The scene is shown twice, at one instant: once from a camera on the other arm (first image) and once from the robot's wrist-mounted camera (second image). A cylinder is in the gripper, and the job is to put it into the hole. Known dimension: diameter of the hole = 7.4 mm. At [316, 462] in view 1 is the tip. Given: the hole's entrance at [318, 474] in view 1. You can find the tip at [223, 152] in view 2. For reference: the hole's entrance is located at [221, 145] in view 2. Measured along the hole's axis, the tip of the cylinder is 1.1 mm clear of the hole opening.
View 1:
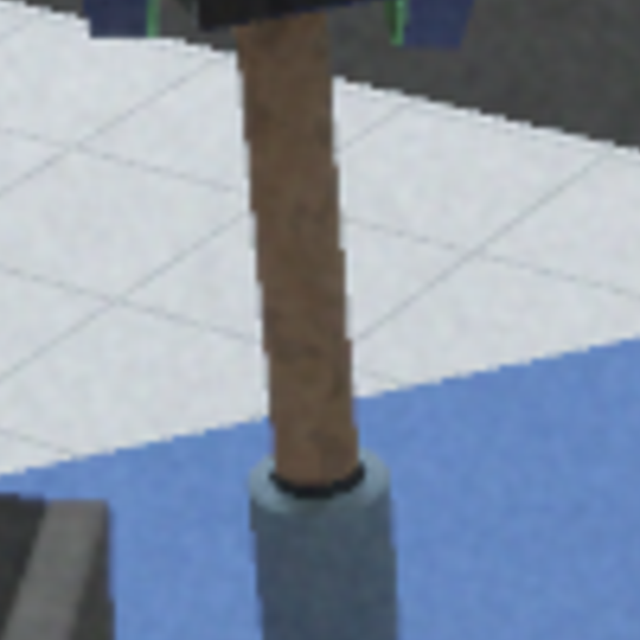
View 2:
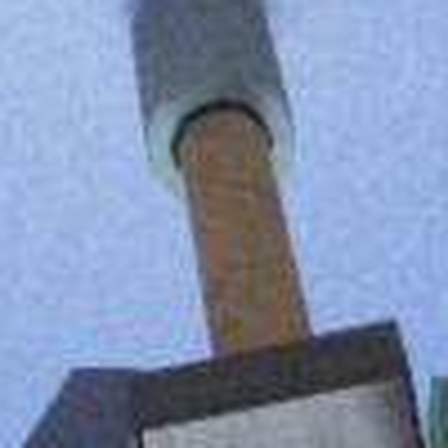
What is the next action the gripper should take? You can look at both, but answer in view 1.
It's lined up and straight, so guide it straight in.
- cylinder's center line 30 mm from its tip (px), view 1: [286, 94]
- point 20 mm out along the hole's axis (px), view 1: [299, 237]
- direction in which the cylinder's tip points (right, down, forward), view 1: [0.04, 0.79, 0.61]
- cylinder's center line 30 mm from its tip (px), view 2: [268, 373]
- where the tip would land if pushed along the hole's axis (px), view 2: [222, 145]
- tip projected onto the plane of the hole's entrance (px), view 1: [317, 474]
